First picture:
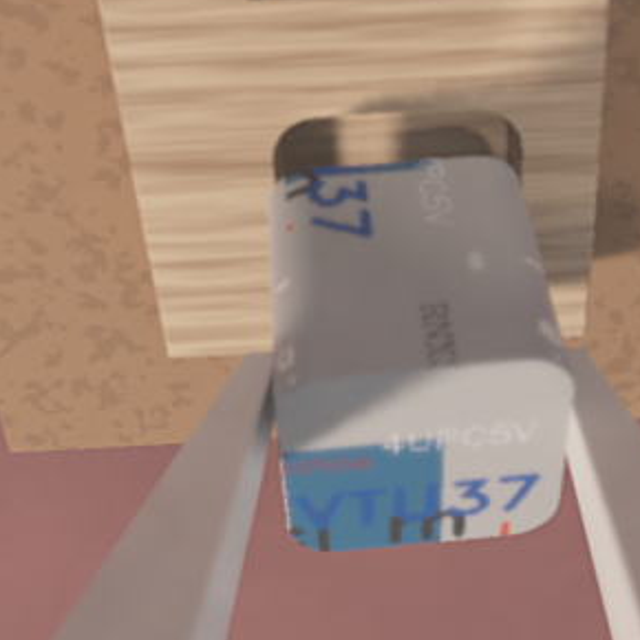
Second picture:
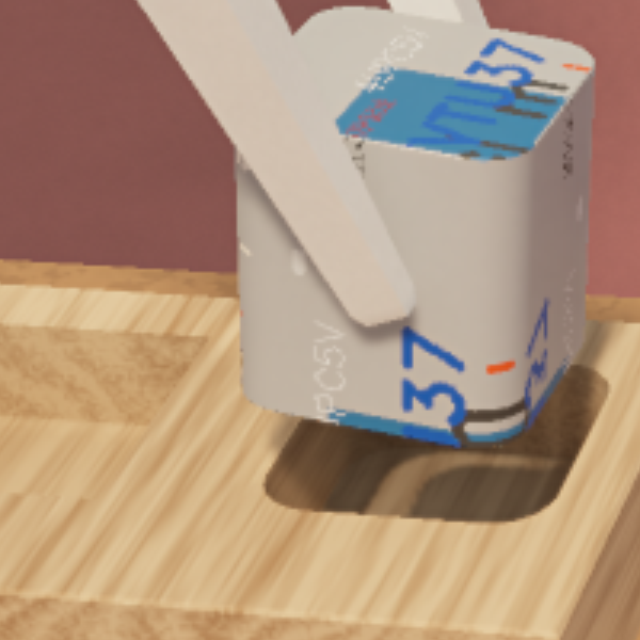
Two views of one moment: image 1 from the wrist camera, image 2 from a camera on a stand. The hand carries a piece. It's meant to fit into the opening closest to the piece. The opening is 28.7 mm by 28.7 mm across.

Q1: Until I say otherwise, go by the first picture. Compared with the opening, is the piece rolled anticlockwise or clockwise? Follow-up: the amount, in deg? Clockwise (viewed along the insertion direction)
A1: 1.3° clockwise
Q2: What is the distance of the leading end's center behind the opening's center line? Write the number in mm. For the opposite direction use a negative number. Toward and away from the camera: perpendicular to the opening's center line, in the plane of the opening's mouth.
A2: -1
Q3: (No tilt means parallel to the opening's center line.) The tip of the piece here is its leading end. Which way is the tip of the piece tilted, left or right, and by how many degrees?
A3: Left, 3.7 degrees
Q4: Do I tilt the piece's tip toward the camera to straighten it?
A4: No.
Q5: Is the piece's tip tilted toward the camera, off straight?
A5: Yes.
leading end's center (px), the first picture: (395, 254)
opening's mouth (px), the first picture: (400, 217)
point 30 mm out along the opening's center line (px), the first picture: (411, 394)
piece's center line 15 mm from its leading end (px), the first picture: (410, 355)
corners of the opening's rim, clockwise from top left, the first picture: (267, 119), (523, 106), (519, 304), (290, 316)
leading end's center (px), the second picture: (416, 363)
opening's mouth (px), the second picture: (439, 434)
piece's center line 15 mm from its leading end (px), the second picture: (417, 217)
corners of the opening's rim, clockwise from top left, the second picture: (344, 349), (623, 367), (542, 528), (246, 506)
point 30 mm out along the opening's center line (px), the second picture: (397, 150)
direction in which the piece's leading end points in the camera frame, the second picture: [-0.09, 0.81, 0.58]
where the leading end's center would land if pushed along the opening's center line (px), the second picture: (428, 438)
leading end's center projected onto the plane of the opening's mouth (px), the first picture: (393, 211)
